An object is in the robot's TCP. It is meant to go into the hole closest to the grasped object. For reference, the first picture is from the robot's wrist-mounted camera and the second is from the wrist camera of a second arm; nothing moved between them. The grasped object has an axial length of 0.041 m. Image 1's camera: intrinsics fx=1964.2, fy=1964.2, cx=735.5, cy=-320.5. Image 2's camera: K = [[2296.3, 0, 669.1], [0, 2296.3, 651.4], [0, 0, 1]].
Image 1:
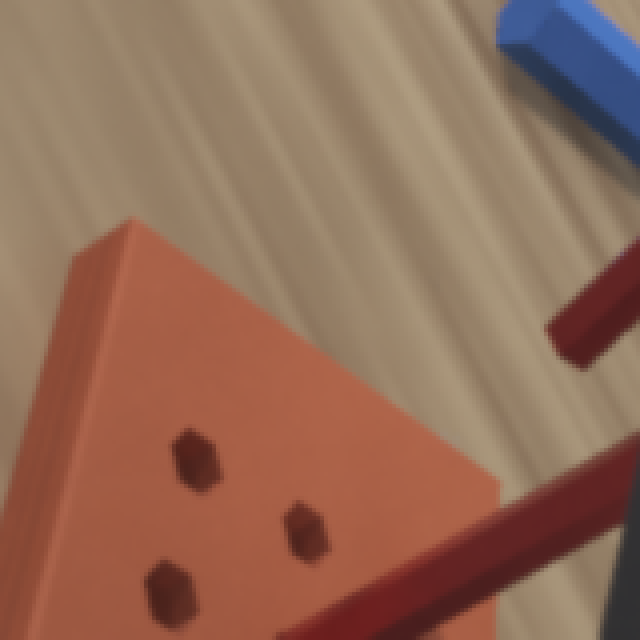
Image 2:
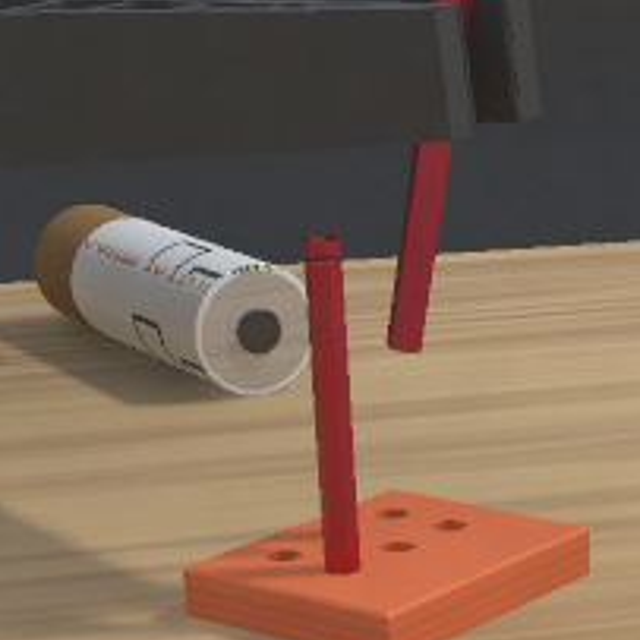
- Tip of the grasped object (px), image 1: [567, 345]
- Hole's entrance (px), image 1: [306, 534]
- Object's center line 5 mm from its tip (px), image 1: [621, 294]
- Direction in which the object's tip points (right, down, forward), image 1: [-0.69, 0.69, 0.22]
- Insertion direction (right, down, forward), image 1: [-0.80, 0.55, 0.27]
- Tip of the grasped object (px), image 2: [403, 349]
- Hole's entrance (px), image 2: [397, 546]
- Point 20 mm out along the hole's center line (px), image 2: [389, 381]
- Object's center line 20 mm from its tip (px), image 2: [427, 176]
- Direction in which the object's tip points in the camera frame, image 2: [-0.17, 0.94, 0.30]
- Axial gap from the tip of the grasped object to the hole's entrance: 23 mm
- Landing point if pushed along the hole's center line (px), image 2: [413, 543]
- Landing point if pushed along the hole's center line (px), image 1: [286, 510]

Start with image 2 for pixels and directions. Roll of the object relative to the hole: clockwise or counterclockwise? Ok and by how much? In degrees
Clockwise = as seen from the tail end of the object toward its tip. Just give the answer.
2 deg clockwise

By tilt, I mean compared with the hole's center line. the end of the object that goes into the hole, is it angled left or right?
left

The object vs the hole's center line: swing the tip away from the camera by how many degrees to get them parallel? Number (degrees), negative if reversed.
+1

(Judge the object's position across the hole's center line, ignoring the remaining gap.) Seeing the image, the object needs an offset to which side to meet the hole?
The left

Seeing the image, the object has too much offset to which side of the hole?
The right

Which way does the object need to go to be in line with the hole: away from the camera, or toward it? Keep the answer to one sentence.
It needs to go toward the camera.

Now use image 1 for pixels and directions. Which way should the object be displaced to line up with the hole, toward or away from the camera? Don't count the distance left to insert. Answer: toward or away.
away

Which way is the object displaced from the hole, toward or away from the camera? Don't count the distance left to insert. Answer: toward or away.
toward
